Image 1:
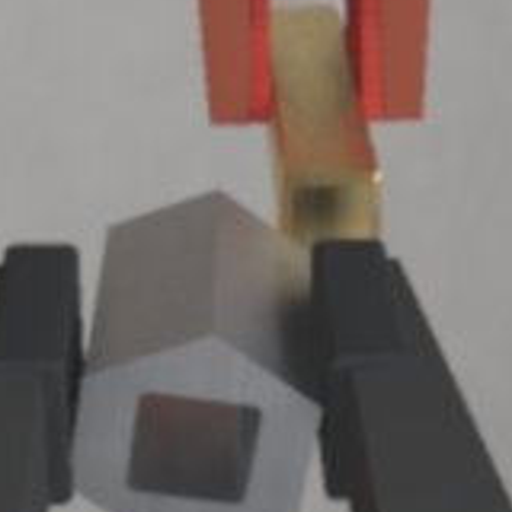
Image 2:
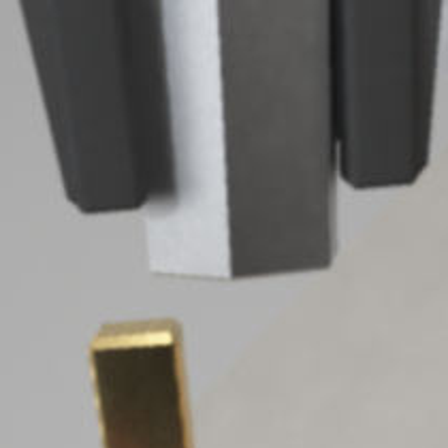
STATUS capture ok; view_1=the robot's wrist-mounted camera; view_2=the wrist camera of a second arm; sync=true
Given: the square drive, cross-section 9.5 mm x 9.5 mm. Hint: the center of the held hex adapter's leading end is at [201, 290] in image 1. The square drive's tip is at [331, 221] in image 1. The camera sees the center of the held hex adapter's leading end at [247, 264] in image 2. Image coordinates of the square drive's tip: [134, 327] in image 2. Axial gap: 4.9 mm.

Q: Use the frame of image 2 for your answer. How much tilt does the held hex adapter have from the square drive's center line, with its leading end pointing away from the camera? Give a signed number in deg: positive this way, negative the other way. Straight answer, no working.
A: 0.3
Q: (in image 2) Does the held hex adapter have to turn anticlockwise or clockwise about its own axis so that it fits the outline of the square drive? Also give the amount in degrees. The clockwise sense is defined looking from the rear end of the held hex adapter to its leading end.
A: anticlockwise, 9.0°
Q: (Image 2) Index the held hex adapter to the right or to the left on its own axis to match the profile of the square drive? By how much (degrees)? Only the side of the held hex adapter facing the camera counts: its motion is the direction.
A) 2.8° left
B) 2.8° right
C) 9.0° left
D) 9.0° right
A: D
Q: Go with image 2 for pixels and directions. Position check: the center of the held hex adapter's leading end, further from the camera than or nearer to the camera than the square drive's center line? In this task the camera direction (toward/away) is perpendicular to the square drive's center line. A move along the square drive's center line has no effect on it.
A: further
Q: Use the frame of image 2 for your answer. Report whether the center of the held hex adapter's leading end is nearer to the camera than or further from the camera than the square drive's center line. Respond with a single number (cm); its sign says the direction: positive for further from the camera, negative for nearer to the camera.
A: 0.37
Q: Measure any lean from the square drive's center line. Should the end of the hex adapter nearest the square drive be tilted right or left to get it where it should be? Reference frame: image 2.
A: right
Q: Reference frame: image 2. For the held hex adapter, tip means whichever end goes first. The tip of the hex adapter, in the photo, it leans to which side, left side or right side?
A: left
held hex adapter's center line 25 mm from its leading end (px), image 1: [193, 437]
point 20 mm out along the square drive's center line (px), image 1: [350, 326]
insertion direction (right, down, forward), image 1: [0.00, -0.30, 0.95]
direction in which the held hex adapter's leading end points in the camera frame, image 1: [0.04, -0.30, 0.95]
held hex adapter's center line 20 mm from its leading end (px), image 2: [238, 56]
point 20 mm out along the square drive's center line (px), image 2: [108, 123]
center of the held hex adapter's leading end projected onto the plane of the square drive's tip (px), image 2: [250, 309]
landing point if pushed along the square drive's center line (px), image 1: [200, 265]
